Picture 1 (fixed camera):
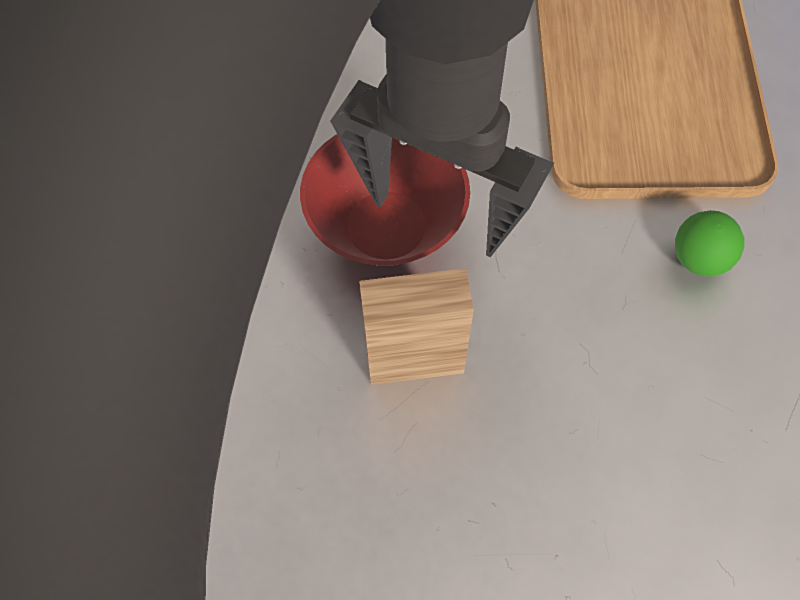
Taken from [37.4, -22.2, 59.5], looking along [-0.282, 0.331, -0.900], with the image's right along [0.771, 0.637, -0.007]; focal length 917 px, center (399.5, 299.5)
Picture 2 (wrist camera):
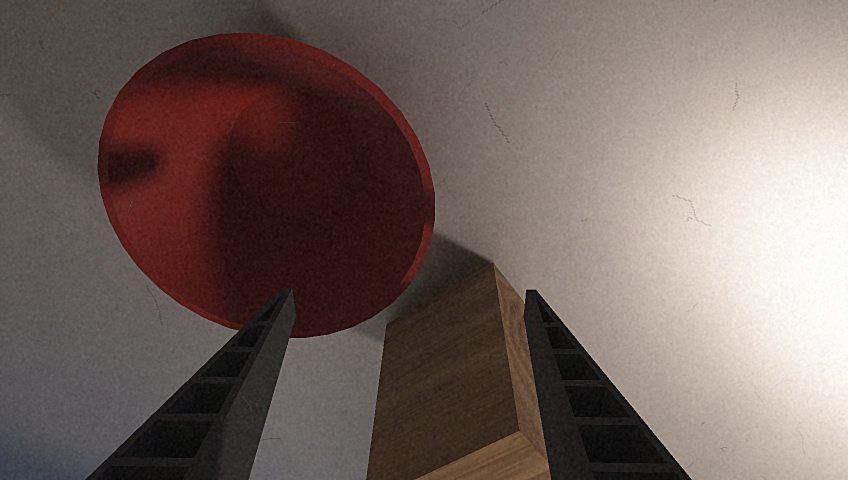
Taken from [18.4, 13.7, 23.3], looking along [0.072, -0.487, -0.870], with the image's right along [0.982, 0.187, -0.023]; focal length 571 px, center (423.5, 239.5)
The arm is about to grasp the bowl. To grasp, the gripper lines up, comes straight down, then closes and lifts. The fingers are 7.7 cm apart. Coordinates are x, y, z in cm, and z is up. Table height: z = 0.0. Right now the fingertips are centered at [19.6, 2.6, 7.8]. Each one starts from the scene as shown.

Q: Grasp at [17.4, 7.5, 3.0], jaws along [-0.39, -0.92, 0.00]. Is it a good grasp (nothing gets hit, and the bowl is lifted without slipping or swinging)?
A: No

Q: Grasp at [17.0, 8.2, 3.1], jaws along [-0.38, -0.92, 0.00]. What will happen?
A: It swings in the fingers, since they grip too far from its center of mass.

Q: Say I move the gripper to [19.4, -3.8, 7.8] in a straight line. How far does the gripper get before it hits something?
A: About 2.5 cm

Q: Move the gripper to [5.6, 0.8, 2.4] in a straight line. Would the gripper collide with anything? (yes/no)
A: yes
